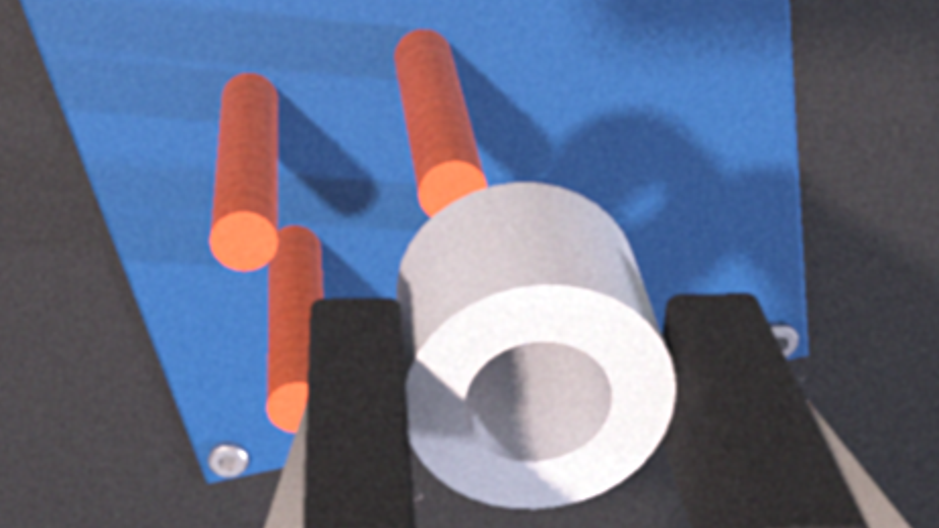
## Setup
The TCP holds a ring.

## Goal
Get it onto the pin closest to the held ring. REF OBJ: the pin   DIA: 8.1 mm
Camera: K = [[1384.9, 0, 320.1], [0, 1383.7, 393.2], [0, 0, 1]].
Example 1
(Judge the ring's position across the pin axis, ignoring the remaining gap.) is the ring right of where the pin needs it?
yes

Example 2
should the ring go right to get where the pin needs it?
no

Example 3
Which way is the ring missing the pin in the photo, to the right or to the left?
It's missing it to the right.

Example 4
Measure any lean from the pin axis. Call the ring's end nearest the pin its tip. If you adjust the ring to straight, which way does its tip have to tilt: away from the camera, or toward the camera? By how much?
Toward the camera, 2 degrees

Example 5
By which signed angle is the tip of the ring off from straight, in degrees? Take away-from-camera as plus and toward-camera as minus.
+2°

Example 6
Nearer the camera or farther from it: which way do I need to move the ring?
Farther from it.

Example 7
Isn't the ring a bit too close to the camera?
Yes

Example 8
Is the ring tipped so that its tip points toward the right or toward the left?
Its tip points toward the right.

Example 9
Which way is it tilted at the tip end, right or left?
right

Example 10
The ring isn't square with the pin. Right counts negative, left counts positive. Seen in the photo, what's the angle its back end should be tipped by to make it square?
-2°
